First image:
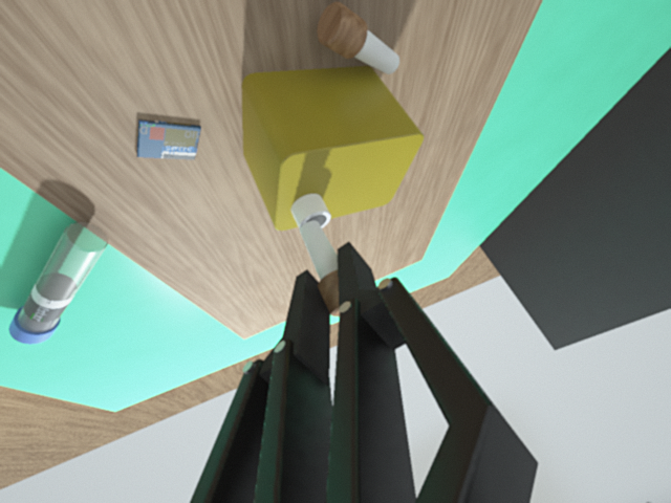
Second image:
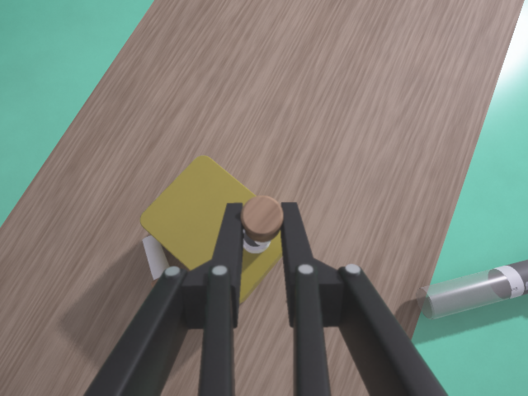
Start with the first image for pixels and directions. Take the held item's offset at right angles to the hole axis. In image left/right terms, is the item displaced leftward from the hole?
Yes
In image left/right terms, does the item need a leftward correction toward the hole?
No
